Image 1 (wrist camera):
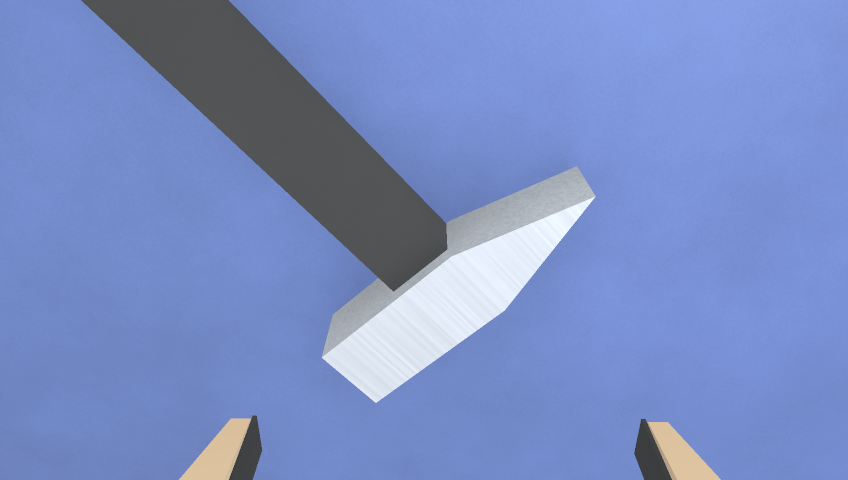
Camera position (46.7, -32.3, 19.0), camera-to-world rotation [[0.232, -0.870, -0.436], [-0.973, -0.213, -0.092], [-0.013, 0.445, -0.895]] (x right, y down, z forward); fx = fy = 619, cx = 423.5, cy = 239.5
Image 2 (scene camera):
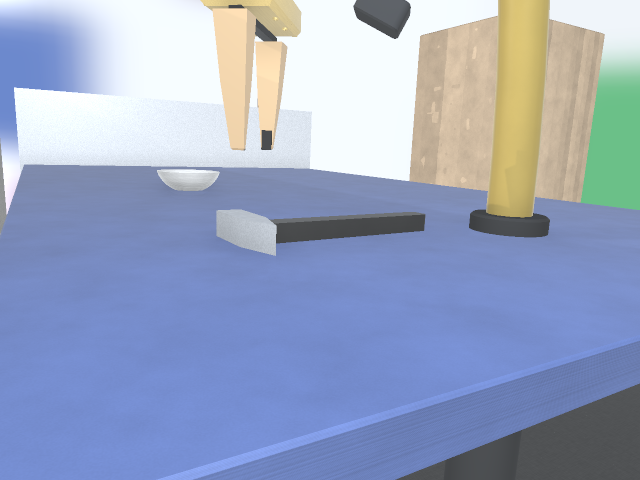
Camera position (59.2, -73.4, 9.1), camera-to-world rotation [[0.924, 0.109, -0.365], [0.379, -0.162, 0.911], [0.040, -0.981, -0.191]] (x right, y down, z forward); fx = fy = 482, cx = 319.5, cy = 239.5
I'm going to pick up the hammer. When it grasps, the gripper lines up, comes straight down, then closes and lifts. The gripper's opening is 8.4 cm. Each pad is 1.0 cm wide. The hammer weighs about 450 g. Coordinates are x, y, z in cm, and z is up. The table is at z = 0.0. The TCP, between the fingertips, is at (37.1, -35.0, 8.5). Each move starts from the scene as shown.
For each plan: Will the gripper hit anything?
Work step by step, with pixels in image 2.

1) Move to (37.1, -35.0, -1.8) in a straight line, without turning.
Path of the gripper's tip: (254, 150) to (252, 261)
Height above the table: 8.5 cm to -1.8 cm
After 8.7 cm, a finger hits the table at (243, 254).
Answer: Yes.

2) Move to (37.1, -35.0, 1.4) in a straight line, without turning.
Path of the gripper's tip: (254, 150) to (252, 228)
Height above the table: 8.5 cm to 1.4 cm
Nothing is in the way.
Answer: No.

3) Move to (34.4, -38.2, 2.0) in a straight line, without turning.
Path of the gripper's tip: (254, 150) to (207, 224)
Height above the table: 8.5 cm to 2.0 cm
After 7.2 cm, a finger hits the hammer at (232, 212).
Answer: Yes.

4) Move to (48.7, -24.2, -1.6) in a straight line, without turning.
Path of the gripper's tip: (254, 150) to (401, 253)
Height above the table: 8.5 cm to -1.6 cm
After 12.4 cm, a finger hits the hammer at (354, 215).
Answer: Yes.
